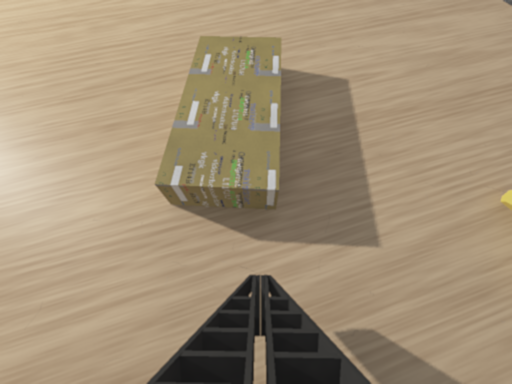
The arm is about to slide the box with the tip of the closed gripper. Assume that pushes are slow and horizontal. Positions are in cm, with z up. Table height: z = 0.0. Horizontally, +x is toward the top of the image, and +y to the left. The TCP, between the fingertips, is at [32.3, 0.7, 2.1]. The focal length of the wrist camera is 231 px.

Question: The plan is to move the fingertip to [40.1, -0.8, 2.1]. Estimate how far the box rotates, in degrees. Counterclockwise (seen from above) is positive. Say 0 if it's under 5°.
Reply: 11

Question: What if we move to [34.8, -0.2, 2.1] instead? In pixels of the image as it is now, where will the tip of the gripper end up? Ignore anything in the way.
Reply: [277, 231]

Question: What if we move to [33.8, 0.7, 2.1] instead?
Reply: [259, 250]

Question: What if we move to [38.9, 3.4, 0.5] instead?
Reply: [219, 182]

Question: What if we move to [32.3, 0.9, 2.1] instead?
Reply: [255, 281]
